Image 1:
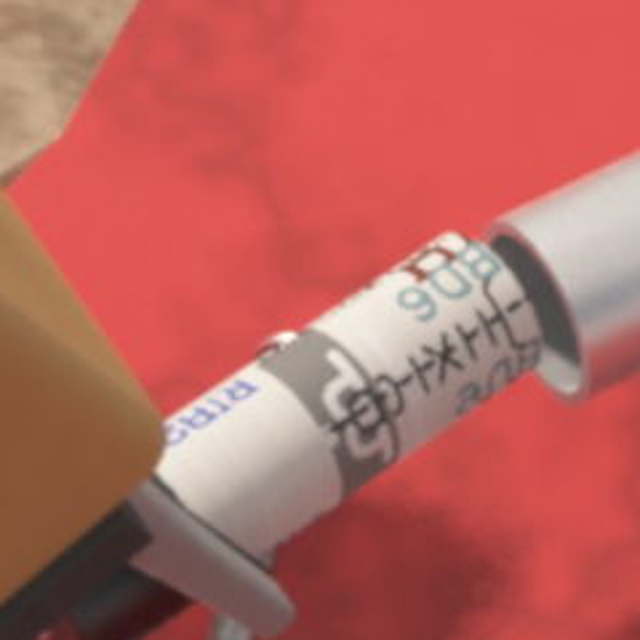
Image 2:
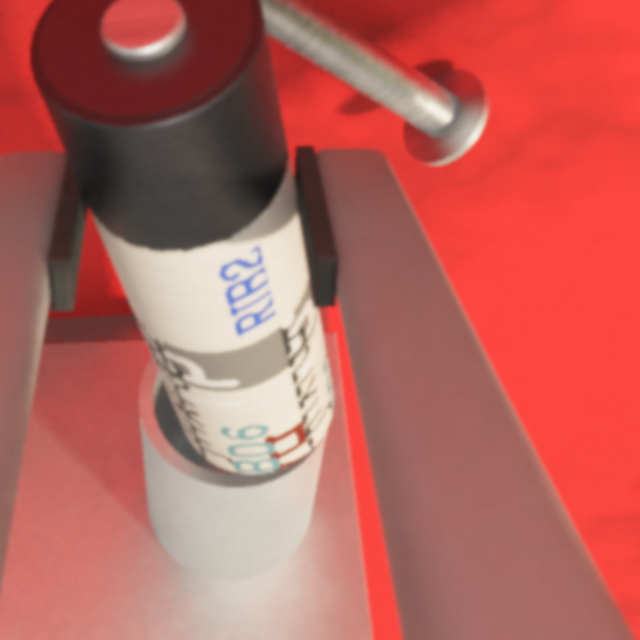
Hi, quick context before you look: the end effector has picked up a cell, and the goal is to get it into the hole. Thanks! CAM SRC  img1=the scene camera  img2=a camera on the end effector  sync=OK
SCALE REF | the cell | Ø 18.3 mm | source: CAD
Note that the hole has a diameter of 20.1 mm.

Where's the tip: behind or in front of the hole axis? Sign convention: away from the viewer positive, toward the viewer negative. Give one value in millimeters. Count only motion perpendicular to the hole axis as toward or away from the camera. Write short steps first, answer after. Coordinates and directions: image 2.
Image 2: tip at (256, 402), hole at (234, 397)
Image 1: tip at (491, 299), hole at (534, 313)
Let g be the gap along the axis, d the offset away from image 2's camera, and s the offset to the right in image 2
s ≈ 2.7 mm
In image 2 it looks -0.4 mm out along the axis: 0.45 g + 0.89 d - 0.02 s = -0.4
In image 1 it looks 3.8 mm out along the axis: 0.94 g + 0.3 d + 0.16 s = 3.8
Solving: g = 4.4 mm, d = -2.6 mm
So: -2.6
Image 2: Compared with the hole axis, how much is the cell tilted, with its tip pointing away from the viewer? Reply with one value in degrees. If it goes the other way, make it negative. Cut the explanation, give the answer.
1
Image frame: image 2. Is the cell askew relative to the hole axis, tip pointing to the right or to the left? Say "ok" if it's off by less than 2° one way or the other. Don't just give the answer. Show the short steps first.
Tip at (256, 402)
50 mm back along its center line: (180, 149)
If it were straight, that would be at (277, 138)
The difference has a component of 96.6 px to the left
At about 11.68 px/mm, that's 96.6 / 11.68 = 8.3 mm
Its back end leans asin(8.3 / 50) = 10° that way, so its tip points to the right
So: Right
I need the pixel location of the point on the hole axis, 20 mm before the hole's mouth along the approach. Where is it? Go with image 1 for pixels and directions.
(385, 386)
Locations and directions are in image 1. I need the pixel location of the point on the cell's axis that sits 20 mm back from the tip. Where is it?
(357, 390)
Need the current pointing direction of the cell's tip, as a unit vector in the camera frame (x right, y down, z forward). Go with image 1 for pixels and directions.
[0.74, -0.48, 0.48]
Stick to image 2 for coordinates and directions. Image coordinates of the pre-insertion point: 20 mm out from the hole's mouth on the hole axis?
(238, 314)
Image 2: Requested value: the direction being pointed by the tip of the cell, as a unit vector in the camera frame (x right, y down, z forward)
[0.16, 0.55, 0.82]
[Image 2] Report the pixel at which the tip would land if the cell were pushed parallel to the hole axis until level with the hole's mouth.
(255, 418)
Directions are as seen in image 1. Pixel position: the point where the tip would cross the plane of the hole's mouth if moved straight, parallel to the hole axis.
(524, 283)
